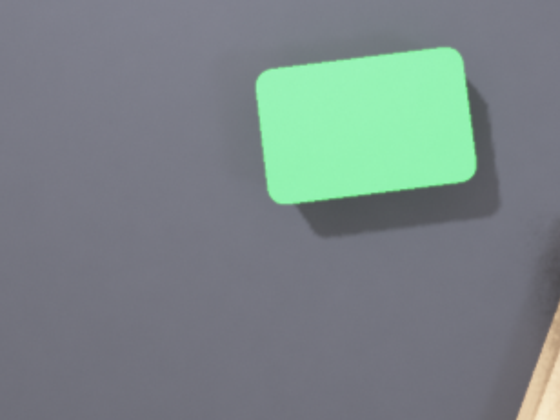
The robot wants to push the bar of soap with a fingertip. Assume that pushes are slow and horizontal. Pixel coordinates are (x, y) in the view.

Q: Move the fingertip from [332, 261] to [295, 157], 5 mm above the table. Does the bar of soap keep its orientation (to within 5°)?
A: No.

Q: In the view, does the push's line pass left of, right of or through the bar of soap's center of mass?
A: Left of it

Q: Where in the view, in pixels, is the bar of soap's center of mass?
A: [367, 124]
